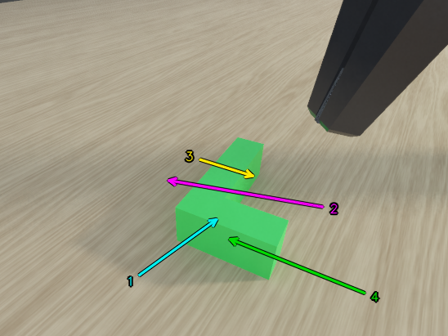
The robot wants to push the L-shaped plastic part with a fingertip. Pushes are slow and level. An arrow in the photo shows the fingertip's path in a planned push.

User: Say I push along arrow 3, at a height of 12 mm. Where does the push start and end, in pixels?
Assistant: From [200, 159] to [252, 175]

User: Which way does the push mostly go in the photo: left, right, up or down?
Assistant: right

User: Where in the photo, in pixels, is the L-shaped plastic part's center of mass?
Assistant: [229, 200]

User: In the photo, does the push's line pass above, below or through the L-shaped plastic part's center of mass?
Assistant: Above it

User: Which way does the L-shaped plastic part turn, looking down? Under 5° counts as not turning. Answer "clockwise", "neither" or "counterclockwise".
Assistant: clockwise
